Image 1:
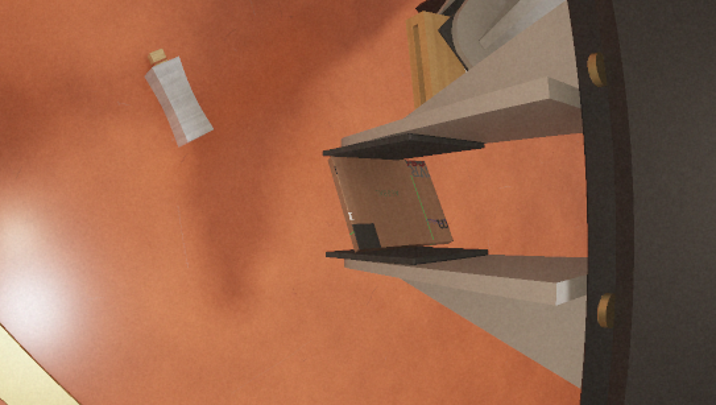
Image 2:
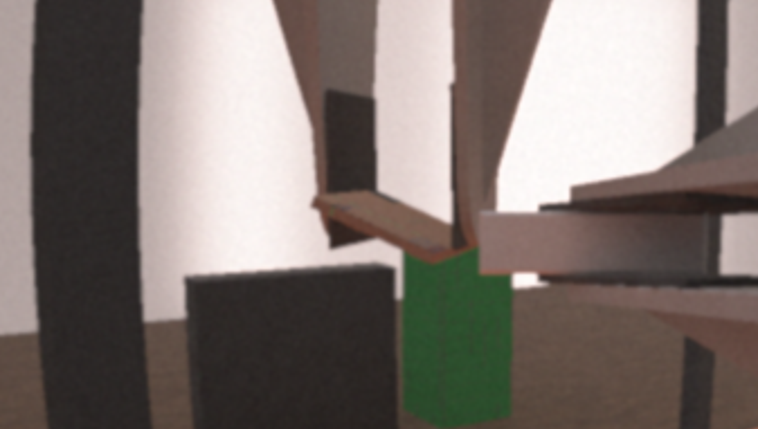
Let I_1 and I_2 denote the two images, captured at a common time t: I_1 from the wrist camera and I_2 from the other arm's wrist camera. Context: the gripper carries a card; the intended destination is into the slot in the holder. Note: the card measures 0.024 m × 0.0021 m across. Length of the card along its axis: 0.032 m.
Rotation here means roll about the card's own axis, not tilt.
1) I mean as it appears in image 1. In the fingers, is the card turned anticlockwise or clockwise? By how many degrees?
Anticlockwise, 24 degrees
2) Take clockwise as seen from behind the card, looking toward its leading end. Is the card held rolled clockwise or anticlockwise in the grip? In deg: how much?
Anticlockwise, 24 degrees
